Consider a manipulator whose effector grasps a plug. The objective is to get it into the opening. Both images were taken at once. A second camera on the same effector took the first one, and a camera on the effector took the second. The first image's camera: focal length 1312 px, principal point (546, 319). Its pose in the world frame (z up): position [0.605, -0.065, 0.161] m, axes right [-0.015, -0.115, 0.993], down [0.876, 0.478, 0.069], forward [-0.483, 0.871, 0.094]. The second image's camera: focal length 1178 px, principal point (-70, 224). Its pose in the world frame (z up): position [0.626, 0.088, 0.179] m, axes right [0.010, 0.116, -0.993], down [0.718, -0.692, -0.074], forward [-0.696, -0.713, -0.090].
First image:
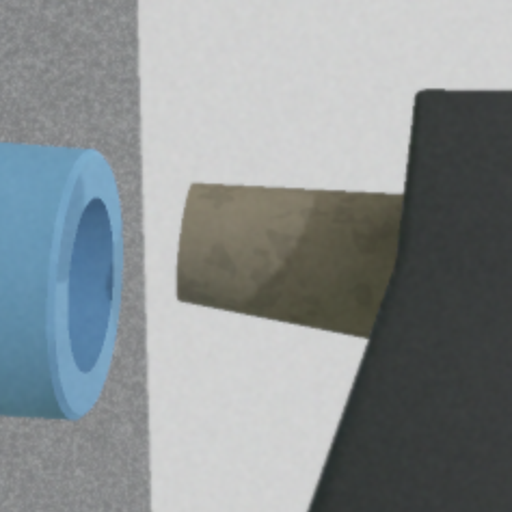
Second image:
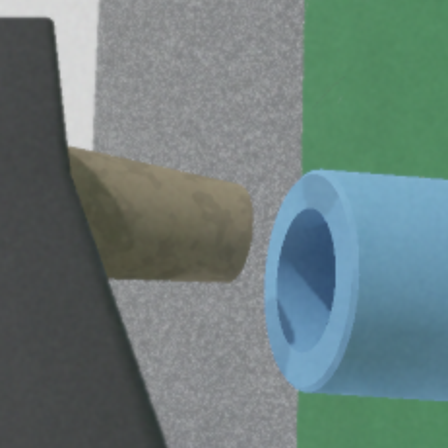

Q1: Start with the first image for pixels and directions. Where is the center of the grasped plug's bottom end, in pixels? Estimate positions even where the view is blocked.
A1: (186, 242)
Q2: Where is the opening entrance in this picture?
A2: (92, 285)
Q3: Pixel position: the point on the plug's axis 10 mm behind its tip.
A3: (326, 259)
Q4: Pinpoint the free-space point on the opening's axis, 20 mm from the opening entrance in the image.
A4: (381, 305)
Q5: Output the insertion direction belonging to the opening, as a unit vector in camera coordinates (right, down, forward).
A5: [-0.99, -0.07, -0.09]
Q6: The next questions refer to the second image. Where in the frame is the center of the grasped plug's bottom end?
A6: (231, 233)
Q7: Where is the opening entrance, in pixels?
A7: (304, 280)
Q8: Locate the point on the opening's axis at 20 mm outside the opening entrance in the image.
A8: (73, 263)
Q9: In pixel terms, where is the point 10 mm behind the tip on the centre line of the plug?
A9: (122, 219)
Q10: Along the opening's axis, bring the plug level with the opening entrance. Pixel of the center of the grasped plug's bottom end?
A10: (294, 238)
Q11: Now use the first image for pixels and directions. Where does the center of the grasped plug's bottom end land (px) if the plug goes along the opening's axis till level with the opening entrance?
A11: (104, 236)
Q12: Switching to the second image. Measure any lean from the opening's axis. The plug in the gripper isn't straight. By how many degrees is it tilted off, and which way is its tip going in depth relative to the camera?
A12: 4°, tip away from the camera
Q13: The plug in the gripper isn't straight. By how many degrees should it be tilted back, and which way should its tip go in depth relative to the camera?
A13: 4°, tip toward the camera
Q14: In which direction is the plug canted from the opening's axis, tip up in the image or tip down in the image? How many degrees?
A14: 3° down
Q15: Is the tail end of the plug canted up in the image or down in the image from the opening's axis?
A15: Up
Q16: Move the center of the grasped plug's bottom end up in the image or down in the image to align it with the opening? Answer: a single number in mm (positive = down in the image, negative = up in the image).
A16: 3
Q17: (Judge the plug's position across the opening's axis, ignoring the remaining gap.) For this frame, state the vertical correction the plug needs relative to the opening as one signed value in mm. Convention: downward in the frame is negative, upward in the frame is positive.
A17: -3 mm
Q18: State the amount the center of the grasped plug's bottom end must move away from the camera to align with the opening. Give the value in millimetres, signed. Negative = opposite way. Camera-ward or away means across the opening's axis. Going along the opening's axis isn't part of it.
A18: -3
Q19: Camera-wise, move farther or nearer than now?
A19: Nearer
